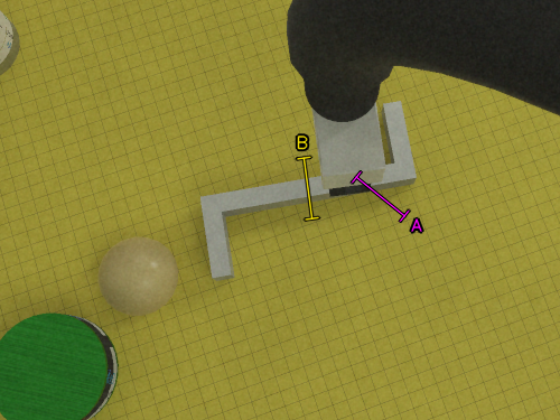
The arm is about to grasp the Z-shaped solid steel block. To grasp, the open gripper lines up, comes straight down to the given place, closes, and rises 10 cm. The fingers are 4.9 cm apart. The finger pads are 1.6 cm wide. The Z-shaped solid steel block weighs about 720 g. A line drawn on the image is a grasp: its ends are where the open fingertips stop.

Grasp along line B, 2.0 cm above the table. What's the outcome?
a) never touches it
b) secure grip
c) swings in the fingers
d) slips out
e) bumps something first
b
